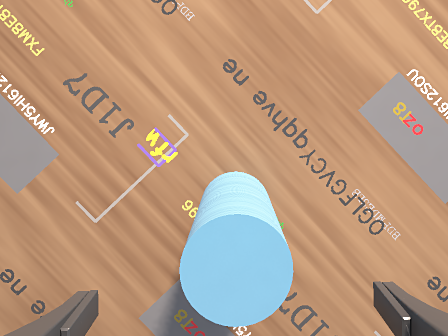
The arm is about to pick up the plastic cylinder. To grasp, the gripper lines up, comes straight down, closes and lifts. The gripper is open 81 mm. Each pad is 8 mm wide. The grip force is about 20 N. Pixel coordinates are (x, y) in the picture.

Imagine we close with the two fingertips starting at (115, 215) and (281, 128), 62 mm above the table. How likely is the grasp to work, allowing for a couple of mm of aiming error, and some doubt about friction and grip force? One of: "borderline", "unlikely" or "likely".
unlikely
